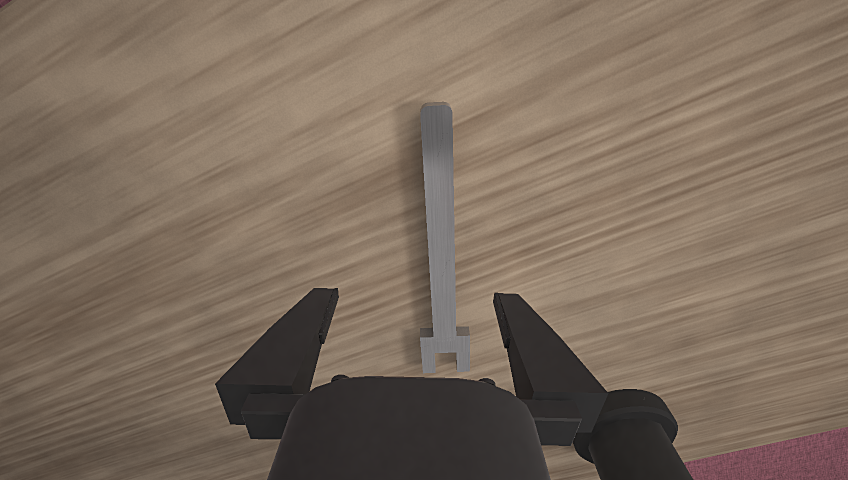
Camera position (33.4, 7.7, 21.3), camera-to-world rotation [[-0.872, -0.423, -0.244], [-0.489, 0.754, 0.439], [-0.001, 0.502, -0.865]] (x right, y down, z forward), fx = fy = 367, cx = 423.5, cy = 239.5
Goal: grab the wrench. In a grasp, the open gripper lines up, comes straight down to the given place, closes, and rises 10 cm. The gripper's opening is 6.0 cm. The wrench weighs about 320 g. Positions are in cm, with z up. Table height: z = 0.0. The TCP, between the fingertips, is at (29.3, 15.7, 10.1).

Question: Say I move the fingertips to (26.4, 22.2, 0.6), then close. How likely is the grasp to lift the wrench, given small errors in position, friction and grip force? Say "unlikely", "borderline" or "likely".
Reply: borderline

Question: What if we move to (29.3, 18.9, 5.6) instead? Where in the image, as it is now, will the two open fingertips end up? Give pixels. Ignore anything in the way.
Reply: (332, 281) and (444, 284)

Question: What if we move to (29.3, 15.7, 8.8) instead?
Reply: (345, 272) and (488, 276)
